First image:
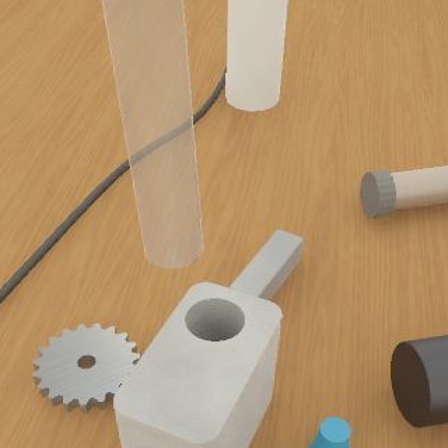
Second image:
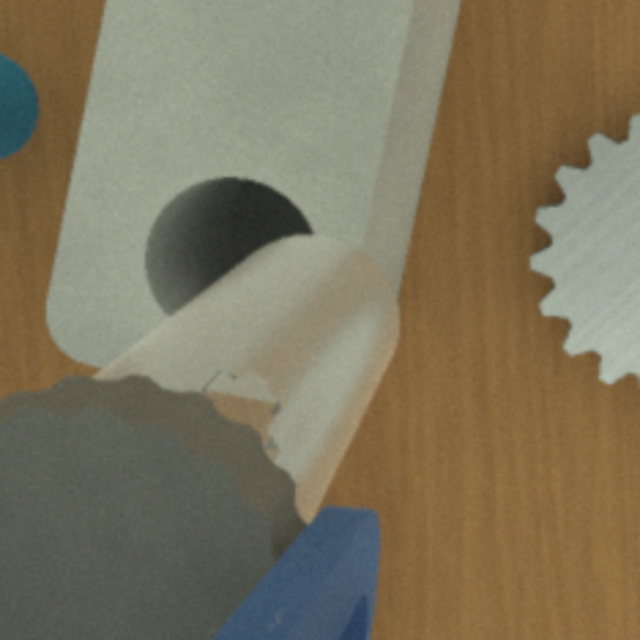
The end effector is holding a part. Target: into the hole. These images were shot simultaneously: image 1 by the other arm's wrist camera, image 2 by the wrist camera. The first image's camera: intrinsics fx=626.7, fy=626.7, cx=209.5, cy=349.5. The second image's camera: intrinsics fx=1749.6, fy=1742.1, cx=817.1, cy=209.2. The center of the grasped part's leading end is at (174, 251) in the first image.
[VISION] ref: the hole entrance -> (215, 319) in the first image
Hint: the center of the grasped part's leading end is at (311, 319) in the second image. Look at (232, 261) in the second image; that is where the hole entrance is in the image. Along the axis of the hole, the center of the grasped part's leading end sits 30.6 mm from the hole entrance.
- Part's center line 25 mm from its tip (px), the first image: (167, 198)
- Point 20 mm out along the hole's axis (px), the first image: (215, 284)
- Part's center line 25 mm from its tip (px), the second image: (283, 354)
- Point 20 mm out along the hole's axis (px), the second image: (197, 280)
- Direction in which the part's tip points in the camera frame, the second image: [-0.15, -0.11, 0.98]
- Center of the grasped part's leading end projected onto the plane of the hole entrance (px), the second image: (352, 286)
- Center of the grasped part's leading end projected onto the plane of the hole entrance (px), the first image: (177, 306)
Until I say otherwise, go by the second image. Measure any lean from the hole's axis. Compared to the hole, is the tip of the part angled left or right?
Left.
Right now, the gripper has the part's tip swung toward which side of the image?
Left
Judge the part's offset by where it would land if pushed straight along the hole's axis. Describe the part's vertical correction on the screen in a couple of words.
Move it up
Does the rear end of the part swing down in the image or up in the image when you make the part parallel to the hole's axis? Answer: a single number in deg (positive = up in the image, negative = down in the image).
0
